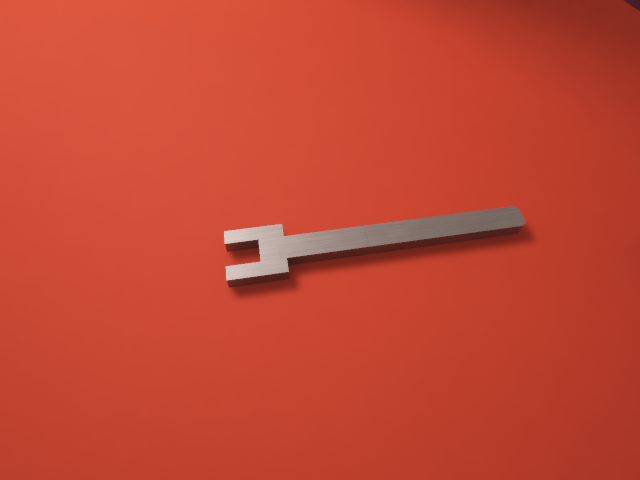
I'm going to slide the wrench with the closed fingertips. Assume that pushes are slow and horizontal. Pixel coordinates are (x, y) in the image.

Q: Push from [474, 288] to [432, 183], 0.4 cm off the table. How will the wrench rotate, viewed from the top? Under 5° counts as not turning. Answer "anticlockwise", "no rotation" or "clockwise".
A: anticlockwise
